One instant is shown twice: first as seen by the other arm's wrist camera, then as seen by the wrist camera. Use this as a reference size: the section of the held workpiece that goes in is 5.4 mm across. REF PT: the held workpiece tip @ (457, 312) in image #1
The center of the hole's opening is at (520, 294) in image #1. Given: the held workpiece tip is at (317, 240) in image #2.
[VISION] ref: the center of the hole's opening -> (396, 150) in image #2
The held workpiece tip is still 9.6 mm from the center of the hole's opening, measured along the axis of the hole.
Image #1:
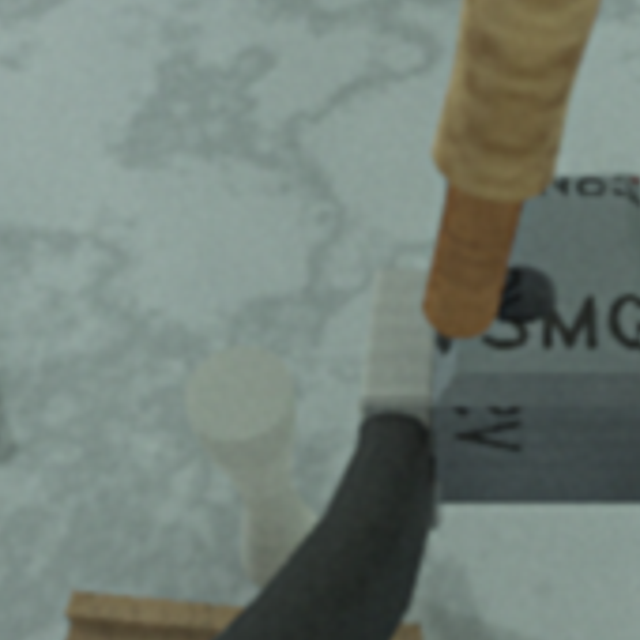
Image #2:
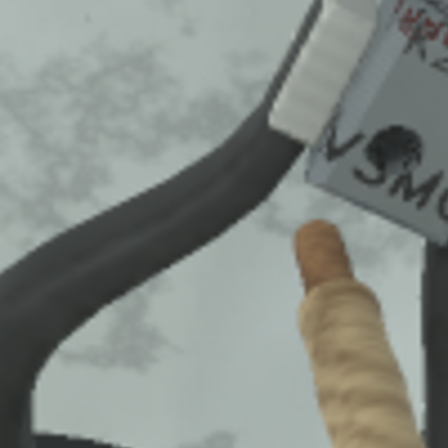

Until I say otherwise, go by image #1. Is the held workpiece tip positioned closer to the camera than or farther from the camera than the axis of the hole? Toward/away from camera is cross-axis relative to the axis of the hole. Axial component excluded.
Closer

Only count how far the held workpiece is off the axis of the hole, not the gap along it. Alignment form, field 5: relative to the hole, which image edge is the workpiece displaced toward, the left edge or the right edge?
Left edge

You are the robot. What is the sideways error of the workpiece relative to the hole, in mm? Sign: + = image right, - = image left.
-5 mm

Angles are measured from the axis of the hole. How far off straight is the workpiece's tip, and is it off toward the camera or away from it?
5.9°, toward the camera

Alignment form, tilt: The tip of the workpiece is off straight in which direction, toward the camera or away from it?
The tip is off straight by 5.9° toward the camera.

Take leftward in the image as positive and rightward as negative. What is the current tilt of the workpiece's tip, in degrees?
11.1°
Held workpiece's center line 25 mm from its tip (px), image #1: (523, 32)
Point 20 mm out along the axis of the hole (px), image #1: (521, 120)
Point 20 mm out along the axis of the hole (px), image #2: (391, 245)
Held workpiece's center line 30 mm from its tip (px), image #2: (365, 405)
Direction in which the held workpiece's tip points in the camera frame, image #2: [-0.19, -0.52, 0.83]
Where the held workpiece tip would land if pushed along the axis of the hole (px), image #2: (322, 196)
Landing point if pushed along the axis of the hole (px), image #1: (461, 388)

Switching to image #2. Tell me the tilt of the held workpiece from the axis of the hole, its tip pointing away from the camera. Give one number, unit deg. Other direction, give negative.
1.7

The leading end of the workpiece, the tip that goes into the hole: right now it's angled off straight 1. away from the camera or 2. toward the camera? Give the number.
1
